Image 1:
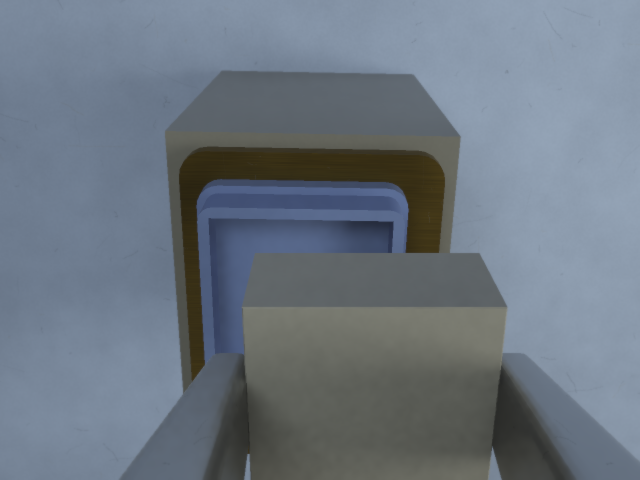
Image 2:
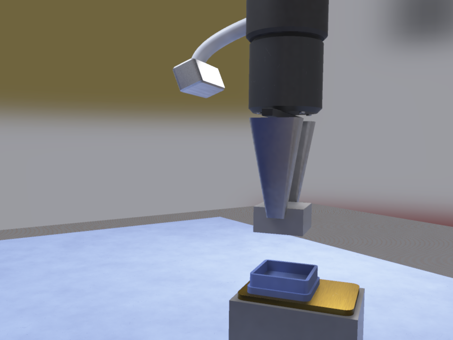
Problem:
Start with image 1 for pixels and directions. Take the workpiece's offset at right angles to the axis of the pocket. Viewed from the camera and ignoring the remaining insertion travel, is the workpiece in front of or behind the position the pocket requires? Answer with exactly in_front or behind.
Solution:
in_front
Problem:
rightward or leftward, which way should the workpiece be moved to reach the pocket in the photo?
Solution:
leftward
